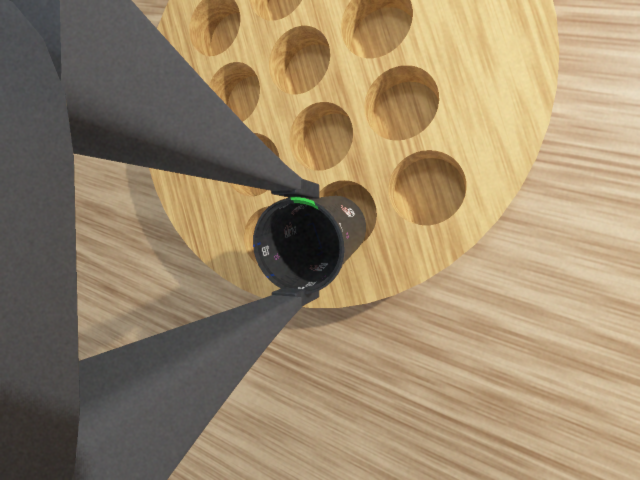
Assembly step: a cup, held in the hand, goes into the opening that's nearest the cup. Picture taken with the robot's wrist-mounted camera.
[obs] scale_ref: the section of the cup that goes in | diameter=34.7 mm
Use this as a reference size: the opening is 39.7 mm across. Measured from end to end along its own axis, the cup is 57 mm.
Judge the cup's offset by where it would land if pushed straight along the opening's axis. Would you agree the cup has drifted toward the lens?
No
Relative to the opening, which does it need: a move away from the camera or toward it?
toward
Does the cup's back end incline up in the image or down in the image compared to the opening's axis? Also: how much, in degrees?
8° down
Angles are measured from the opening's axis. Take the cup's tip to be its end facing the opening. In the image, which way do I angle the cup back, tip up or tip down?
Tip down
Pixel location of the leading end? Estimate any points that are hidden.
(335, 226)
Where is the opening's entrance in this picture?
(342, 215)
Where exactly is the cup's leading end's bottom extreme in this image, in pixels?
(334, 256)
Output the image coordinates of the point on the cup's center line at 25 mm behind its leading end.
(321, 234)
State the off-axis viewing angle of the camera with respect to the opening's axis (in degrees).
17
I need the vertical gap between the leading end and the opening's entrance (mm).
6
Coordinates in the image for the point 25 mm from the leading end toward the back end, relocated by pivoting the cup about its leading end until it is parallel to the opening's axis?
(320, 226)
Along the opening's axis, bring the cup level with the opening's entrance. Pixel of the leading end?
(339, 226)
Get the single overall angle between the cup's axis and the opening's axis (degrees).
9
